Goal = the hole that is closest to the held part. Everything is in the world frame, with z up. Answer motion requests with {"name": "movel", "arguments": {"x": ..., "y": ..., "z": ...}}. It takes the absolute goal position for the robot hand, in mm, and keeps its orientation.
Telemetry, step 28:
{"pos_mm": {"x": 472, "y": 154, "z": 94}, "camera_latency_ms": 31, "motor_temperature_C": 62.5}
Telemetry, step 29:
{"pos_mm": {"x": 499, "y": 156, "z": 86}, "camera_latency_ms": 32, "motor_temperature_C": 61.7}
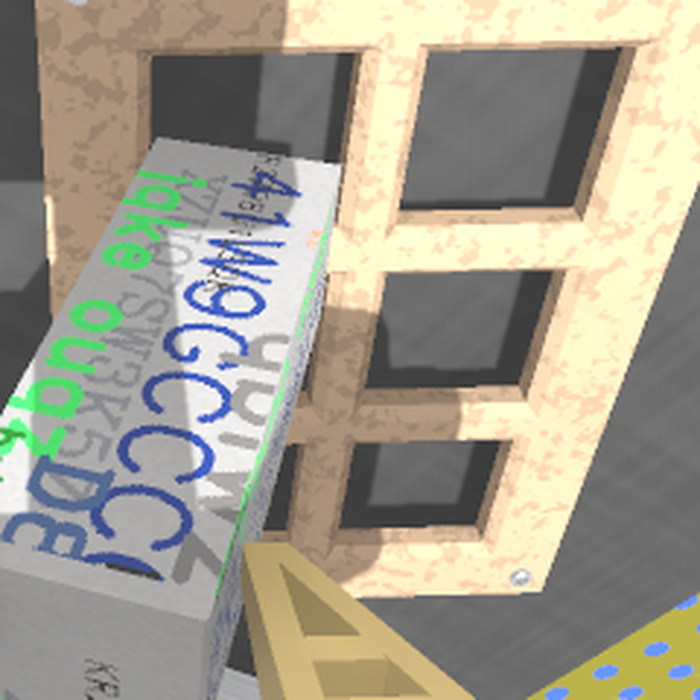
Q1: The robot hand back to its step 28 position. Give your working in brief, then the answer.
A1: Now at {"x": 499, "y": 156, "z": 86}
Move by {"x": -27, "y": -2, "z": 8}
x: 499 - 27 = 472
y: 156 - 2 = 154
z: 86 + 8 = 94
Answer: {"name": "movel", "arguments": {"x": 472, "y": 154, "z": 94}}
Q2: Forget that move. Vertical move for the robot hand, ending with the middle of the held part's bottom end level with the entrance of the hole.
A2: {"name": "movel", "arguments": {"x": 499, "y": 156, "z": 73}}
